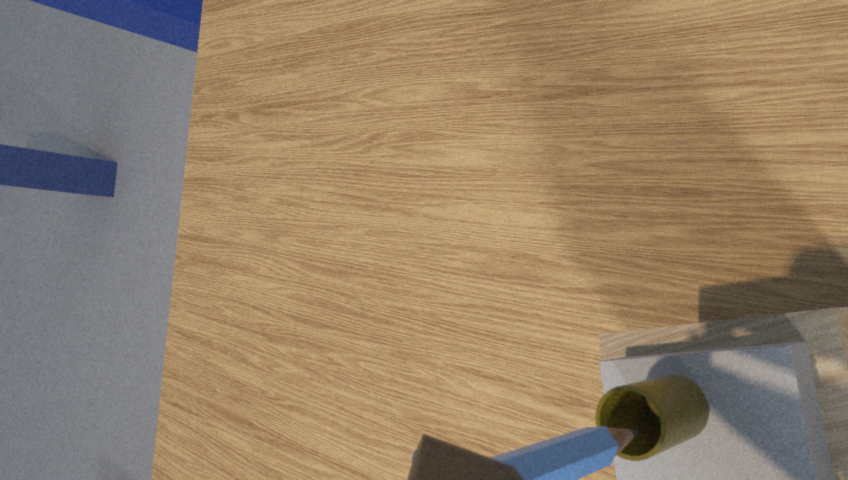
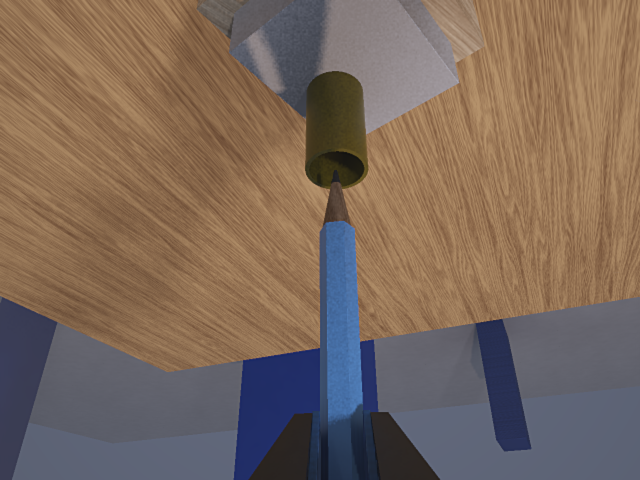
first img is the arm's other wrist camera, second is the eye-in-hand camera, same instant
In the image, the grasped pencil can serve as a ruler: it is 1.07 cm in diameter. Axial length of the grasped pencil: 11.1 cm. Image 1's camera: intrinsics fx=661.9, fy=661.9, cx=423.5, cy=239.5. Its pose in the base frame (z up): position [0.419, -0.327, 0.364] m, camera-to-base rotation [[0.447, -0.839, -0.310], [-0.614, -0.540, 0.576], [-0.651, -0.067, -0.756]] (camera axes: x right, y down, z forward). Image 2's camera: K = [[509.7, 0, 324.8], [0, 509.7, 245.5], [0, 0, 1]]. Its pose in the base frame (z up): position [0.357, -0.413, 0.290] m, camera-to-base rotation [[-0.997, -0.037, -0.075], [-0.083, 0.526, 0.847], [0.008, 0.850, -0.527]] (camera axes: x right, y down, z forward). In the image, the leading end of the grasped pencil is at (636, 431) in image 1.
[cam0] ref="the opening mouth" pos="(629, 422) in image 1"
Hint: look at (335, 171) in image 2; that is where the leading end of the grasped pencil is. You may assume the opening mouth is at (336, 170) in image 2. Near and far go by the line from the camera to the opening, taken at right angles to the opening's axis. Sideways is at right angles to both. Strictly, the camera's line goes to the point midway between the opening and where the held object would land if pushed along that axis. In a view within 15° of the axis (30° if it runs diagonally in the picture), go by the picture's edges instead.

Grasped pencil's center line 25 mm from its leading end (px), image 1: (595, 446)
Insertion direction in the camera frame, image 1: [0.65, 0.07, 0.76]
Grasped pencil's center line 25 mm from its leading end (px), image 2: (337, 235)
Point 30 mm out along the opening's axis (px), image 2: (338, 245)
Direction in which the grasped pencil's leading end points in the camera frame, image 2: [-0.01, -0.85, 0.53]
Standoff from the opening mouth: 0.004 m
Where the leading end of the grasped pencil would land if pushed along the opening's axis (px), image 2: (335, 162)
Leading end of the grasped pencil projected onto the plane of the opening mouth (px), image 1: (641, 429)
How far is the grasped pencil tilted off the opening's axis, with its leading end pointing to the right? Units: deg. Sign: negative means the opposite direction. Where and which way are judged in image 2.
0
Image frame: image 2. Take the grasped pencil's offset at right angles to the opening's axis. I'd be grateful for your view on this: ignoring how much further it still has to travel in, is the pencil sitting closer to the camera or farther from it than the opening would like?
closer
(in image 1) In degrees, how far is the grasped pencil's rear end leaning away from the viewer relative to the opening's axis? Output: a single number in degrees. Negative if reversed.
0
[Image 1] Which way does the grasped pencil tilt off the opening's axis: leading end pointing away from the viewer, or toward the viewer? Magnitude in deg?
0°
